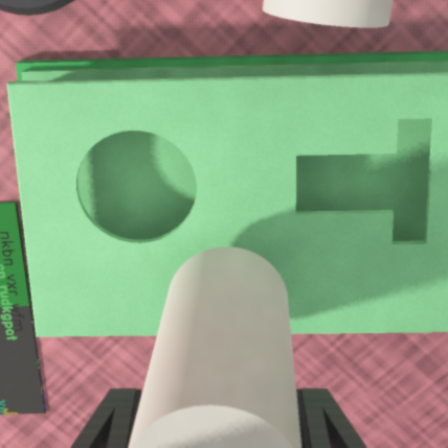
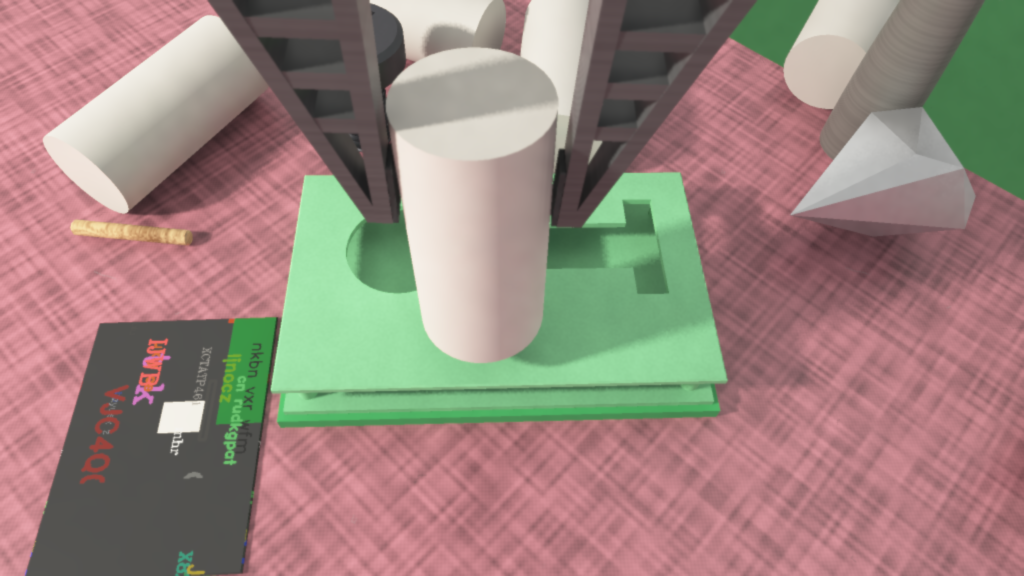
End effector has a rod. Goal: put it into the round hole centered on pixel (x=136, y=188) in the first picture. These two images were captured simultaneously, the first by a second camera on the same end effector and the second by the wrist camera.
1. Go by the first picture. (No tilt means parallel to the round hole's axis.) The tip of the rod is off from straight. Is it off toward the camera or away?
away
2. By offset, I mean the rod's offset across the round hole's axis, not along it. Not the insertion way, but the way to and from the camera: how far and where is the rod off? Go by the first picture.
21.2 mm too far from the camera
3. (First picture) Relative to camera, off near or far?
Far
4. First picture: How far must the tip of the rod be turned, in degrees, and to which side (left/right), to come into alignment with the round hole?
1.9 degrees, left
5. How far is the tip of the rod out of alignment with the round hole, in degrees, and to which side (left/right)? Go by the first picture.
1.9 degrees, right
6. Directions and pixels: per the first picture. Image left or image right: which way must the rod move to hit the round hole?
Image left
